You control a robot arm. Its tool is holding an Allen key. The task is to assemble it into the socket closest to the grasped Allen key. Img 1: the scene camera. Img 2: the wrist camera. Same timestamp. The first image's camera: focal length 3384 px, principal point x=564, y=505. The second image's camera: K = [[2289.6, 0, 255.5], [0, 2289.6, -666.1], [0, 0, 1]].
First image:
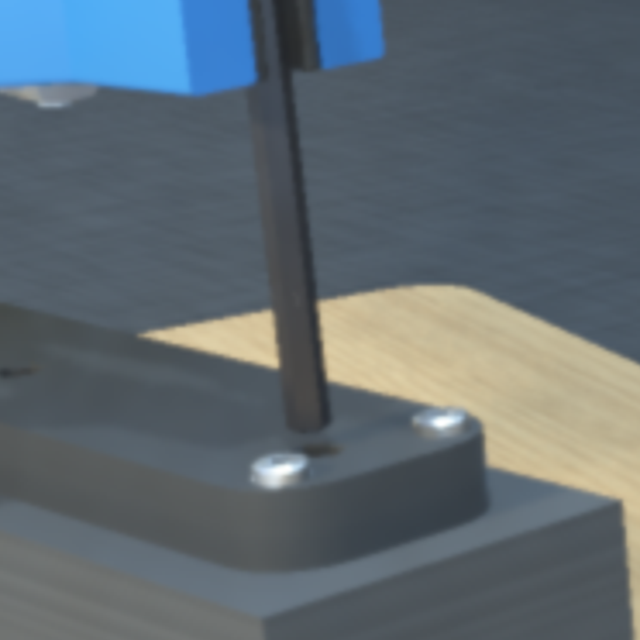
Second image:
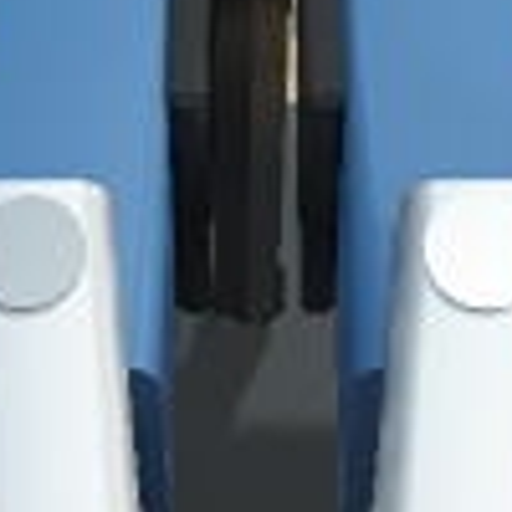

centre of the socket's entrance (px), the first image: x=318, y=450
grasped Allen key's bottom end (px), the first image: x=309, y=427
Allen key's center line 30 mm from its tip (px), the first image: x=274, y=133
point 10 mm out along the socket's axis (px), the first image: x=308, y=353
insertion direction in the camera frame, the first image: [0.09, 0.95, 0.29]
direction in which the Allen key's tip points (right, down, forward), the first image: [0.09, 0.95, 0.30]
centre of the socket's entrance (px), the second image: x=246, y=289
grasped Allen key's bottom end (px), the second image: x=246, y=293
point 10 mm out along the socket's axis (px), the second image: x=245, y=219
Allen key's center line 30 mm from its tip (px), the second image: x=252, y=53
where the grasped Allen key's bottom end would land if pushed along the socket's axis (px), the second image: x=246, y=308
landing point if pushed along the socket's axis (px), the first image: x=311, y=448
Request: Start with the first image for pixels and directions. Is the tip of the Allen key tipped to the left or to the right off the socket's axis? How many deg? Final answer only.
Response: 0 deg
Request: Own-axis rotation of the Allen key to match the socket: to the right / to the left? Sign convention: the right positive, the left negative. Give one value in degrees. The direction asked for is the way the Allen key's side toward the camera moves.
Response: 1
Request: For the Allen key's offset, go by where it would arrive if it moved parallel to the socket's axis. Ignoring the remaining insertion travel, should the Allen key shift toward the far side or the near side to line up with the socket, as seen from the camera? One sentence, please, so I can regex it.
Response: It should shift toward the near side.
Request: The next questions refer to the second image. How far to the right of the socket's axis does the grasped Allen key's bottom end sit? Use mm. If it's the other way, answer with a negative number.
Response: 0.0
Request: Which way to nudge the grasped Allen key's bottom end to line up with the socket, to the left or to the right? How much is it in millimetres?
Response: 0.0 mm
